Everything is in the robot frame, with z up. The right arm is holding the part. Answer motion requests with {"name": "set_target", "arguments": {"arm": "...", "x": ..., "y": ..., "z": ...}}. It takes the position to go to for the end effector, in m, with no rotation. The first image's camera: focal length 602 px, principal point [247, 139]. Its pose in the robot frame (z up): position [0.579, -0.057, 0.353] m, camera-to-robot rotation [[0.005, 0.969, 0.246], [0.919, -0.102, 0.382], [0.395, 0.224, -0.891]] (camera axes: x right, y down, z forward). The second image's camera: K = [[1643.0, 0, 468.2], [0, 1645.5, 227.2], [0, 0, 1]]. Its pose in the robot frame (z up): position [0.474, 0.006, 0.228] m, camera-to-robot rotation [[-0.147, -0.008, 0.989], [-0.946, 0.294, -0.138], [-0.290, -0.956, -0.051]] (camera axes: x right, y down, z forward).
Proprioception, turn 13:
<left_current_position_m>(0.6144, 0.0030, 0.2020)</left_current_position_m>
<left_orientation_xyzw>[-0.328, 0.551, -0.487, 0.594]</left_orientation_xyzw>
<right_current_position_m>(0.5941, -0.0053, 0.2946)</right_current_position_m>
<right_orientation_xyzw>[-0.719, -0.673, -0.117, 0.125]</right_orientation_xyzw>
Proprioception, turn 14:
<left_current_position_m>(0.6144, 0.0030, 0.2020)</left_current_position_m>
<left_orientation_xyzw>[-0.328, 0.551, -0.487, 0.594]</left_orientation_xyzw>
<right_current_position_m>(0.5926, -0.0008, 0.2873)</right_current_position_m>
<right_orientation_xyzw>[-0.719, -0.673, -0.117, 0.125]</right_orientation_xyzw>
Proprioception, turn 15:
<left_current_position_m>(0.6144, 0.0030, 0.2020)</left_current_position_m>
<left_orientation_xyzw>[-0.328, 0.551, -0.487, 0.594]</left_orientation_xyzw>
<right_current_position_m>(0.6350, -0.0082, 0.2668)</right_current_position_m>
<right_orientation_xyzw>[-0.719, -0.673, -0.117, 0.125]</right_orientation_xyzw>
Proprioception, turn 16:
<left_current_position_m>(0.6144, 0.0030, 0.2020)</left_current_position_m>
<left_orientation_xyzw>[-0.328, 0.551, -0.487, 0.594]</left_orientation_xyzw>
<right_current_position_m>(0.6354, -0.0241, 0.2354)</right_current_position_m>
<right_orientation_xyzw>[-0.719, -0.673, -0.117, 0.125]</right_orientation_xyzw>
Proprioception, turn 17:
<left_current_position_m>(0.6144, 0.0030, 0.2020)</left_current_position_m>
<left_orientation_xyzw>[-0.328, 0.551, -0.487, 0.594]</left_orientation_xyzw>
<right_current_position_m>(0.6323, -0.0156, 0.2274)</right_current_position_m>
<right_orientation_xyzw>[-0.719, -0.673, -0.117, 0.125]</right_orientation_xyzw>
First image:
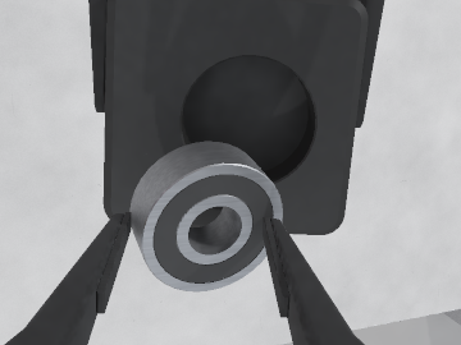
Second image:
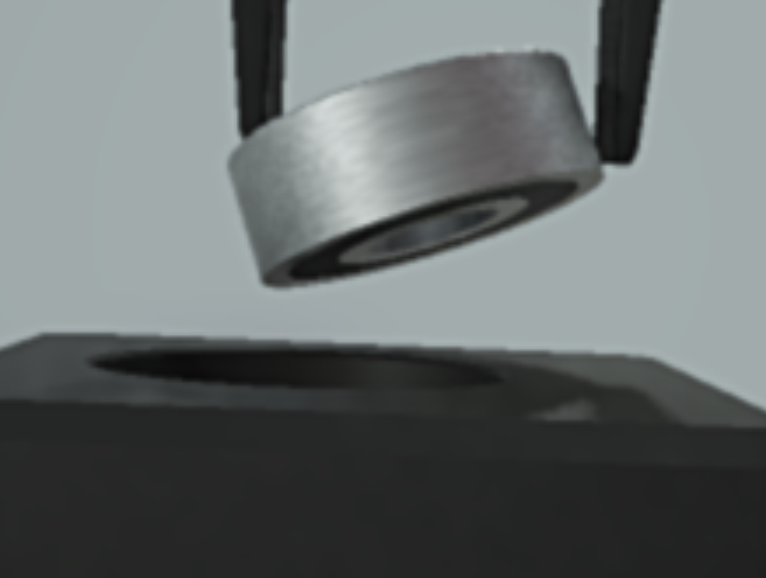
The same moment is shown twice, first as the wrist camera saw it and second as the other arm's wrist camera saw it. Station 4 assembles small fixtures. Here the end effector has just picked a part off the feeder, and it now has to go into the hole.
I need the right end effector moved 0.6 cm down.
{"name": "set_target", "arguments": {"arm": "right", "x": 0.6323, "y": -0.0156, "z": 0.2214}}
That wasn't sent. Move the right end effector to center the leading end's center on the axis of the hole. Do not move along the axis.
{"name": "set_target", "arguments": {"arm": "right", "x": 0.6149, "y": -0.0033, "z": 0.2318}}
